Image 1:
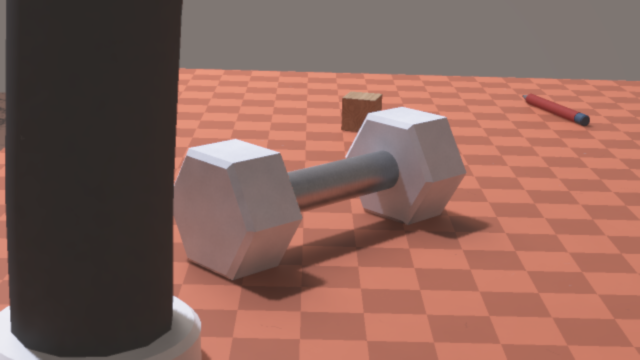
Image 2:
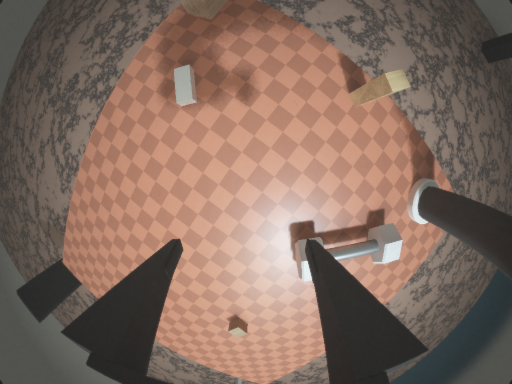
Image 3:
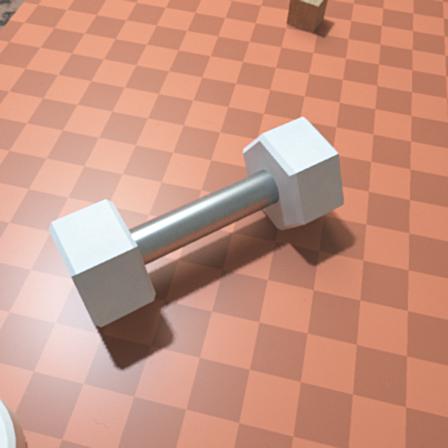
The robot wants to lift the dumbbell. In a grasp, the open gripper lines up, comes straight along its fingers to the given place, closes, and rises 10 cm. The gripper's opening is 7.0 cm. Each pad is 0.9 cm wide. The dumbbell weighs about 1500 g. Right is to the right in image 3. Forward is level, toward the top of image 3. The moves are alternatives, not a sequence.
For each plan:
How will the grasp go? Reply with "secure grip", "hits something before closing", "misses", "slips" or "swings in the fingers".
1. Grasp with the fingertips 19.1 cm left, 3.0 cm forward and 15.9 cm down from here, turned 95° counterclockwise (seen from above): slips
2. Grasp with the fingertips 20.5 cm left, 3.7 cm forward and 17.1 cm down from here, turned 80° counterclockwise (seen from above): swings in the fingers
